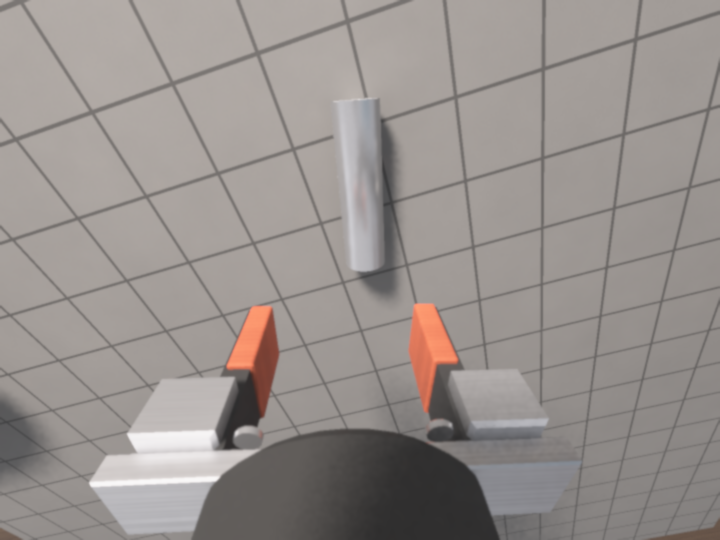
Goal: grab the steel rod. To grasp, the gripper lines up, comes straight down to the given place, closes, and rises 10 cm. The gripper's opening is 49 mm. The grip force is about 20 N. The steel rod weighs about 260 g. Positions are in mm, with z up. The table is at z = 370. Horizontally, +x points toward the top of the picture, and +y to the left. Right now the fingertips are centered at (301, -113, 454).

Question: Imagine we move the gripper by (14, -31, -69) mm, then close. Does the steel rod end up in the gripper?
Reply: No

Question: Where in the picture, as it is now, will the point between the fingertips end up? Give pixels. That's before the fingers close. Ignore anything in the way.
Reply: (400, 223)

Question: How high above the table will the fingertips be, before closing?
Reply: 15 mm

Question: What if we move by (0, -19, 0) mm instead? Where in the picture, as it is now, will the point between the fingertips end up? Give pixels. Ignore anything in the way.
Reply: (397, 328)

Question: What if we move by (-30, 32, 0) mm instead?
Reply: (266, 389)

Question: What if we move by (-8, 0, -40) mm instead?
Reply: (344, 289)

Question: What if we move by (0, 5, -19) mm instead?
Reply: (332, 301)
